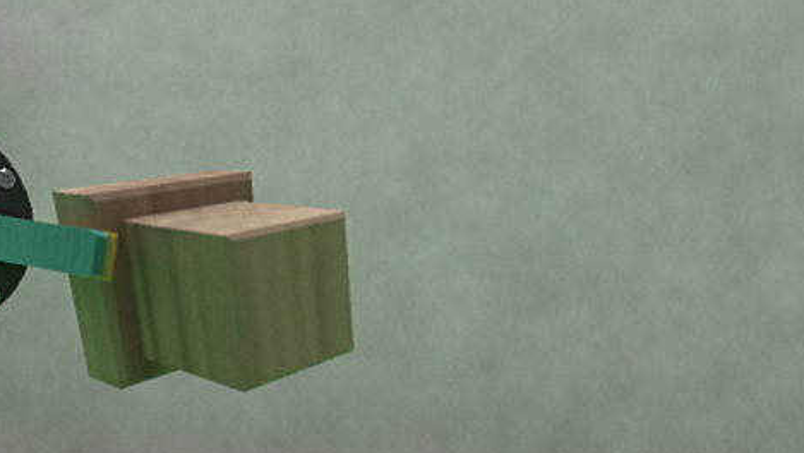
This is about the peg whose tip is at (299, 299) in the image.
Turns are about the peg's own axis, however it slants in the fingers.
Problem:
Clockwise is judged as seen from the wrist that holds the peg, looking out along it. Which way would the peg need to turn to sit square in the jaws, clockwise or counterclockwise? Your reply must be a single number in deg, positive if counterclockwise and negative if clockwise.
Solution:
20
